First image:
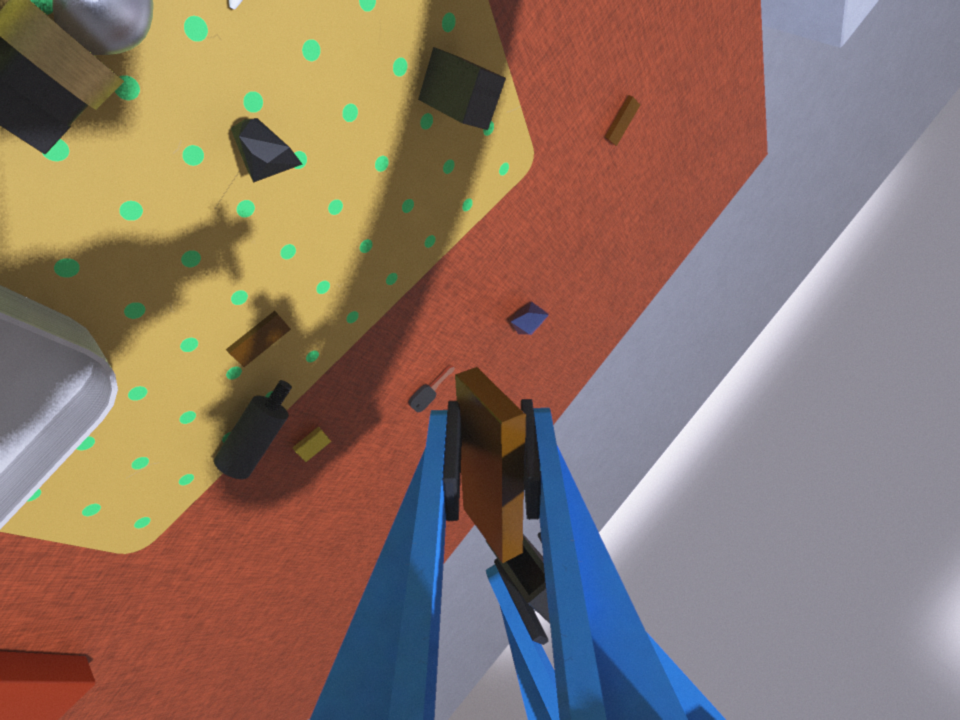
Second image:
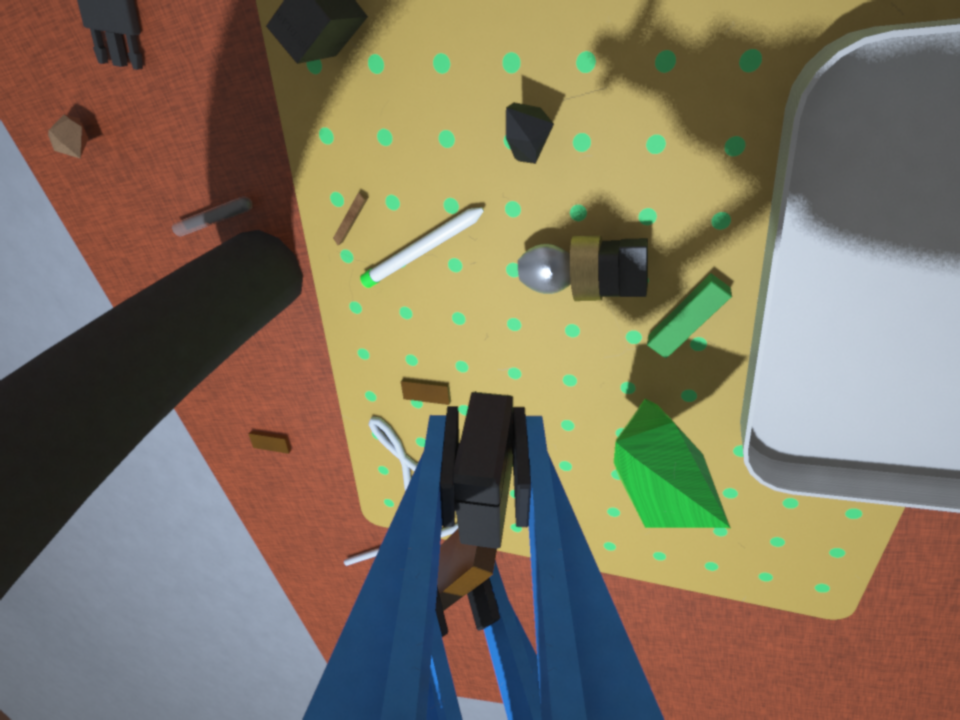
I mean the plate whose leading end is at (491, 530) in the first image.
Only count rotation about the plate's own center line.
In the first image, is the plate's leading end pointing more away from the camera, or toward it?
away
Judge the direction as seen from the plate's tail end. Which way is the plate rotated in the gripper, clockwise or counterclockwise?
counterclockwise
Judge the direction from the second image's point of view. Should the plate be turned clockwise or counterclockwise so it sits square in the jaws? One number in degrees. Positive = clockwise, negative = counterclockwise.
-30
